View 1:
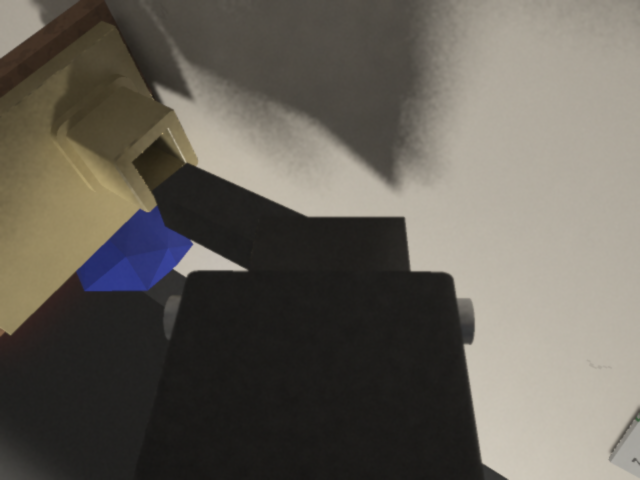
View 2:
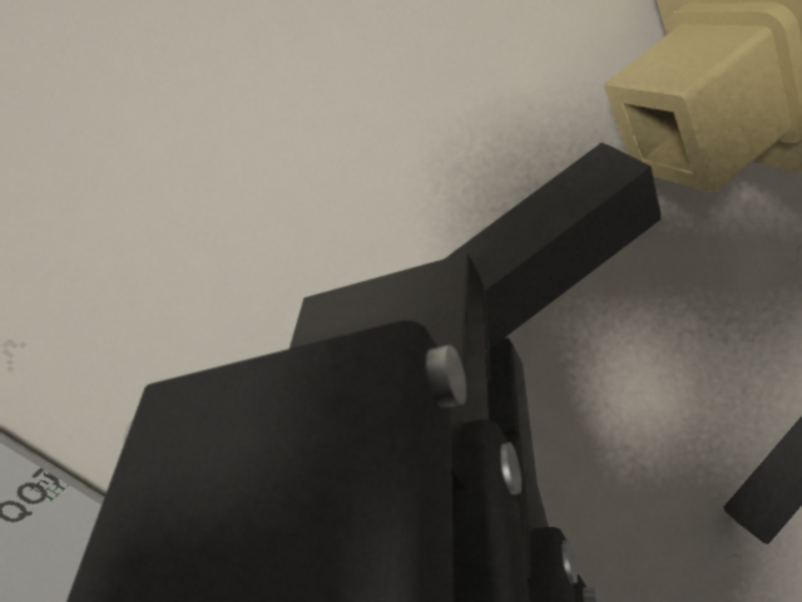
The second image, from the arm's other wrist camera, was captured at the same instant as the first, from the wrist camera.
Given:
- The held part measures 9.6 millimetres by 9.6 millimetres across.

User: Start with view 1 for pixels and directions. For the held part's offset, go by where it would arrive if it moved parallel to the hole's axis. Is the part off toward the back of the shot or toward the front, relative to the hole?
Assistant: Toward the front

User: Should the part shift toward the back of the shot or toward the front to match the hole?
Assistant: Toward the back

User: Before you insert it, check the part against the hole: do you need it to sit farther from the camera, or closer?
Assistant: Farther

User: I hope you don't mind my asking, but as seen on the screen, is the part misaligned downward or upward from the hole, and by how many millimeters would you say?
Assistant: Downward, 4.2 mm

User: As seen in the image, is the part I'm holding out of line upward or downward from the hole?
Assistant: downward

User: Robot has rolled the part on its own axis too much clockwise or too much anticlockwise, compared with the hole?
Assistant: clockwise

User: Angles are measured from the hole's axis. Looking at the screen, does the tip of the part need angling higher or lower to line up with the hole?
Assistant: Higher
